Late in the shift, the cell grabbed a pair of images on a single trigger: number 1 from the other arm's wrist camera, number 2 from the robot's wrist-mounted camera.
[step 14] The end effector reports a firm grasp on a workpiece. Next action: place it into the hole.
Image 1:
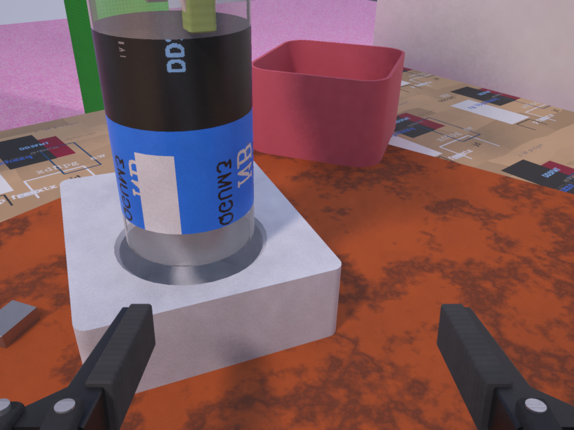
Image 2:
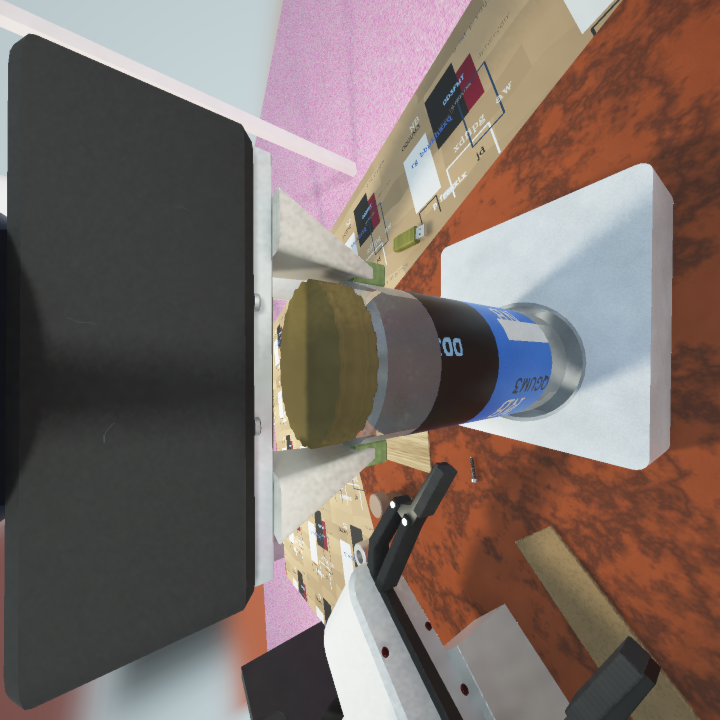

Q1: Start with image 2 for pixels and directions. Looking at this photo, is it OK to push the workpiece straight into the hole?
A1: Yes. It's lined up and straight, so push it straight in.
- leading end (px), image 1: (191, 232)
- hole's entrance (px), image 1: (192, 238)
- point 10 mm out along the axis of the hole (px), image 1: (190, 220)
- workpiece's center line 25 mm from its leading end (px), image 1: (187, 185)
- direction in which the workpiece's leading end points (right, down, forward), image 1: [-0.02, 0.86, 0.51]
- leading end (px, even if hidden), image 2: (509, 361)
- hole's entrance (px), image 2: (512, 361)
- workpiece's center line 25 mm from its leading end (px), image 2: (484, 362)
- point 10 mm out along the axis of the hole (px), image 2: (503, 361)
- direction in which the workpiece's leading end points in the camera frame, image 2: [0.85, 0.00, 0.53]
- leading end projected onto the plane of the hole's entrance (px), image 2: (512, 361)
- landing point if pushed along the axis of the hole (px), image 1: (192, 238)
